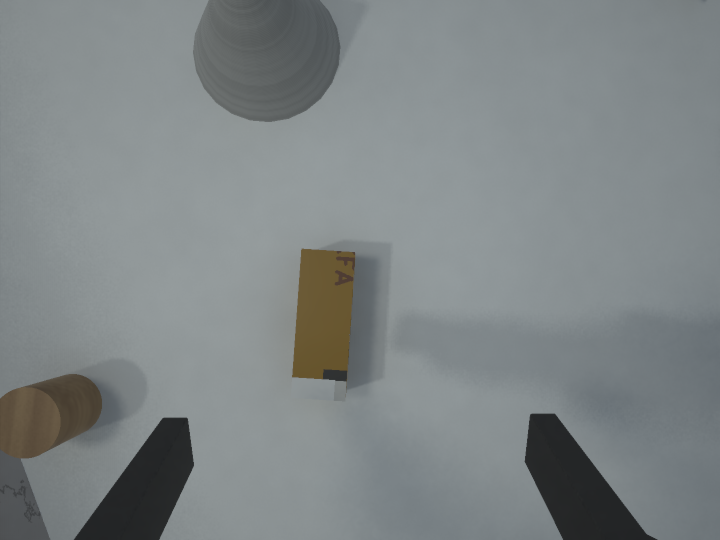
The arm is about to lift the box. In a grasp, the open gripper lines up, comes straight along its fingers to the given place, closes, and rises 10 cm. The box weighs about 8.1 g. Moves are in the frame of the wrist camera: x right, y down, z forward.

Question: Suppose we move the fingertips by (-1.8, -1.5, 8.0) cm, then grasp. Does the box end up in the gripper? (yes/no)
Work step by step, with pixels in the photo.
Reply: Open fingertips: (215, 343) and (423, 340)
Their height above the table: 1.3 cm
Way in: clear.
The fingers overlap it by 1.4 cm from their tips.
Width at the pads: 2.3 cm
Once gripped, the pads press on it head-on.
Weight: about 8.1 g
Center of mass: (325, 322)
The pads can hold that.
Answer: yes
